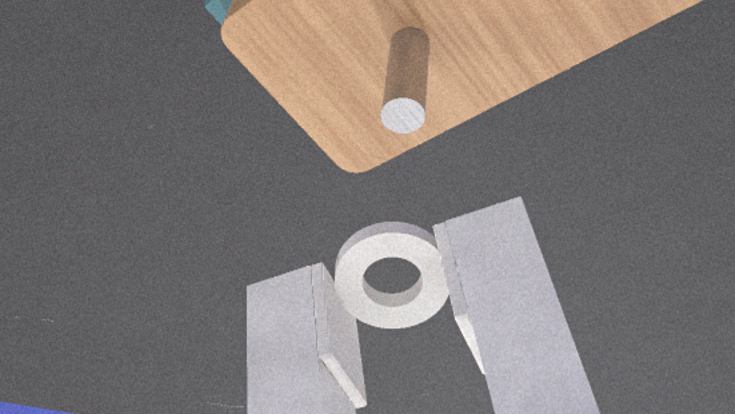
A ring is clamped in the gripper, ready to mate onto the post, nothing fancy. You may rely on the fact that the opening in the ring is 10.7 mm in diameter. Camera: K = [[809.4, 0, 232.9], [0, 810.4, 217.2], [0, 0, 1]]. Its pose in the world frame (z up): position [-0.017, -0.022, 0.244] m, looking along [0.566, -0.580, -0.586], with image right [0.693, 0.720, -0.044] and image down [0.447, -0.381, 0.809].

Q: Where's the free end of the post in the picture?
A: [402, 115]
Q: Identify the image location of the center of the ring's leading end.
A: [391, 269]
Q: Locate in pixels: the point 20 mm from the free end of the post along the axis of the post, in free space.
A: [397, 174]
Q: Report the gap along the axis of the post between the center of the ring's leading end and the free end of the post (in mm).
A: 45.1 mm
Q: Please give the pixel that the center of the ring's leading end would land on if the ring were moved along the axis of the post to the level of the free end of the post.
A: [405, 121]
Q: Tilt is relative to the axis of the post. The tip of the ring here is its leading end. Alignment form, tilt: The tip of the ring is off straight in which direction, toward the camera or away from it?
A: The tip is off straight by 14.3° away from the camera.
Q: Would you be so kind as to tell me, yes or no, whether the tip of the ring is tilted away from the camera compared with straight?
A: Yes
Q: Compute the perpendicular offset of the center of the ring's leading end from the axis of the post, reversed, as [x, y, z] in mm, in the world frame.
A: [-1.6, 0.5, -0.4]
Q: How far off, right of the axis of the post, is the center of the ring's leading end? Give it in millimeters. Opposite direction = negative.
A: 0.7
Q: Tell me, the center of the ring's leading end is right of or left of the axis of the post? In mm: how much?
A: Right, 0.7 mm
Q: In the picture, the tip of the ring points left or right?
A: left
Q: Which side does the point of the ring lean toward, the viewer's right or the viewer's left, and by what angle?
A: The viewer's left, 4.7°
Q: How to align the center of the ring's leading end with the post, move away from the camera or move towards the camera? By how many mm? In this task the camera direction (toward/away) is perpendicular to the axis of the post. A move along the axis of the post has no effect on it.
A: Towards, 1.6 mm
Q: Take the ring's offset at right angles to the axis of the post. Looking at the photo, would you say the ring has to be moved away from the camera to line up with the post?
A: No
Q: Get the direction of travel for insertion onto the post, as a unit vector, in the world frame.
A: [0.23, 0.00, -0.97]
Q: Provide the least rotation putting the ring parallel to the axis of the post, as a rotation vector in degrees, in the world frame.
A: [12, 8, 3]
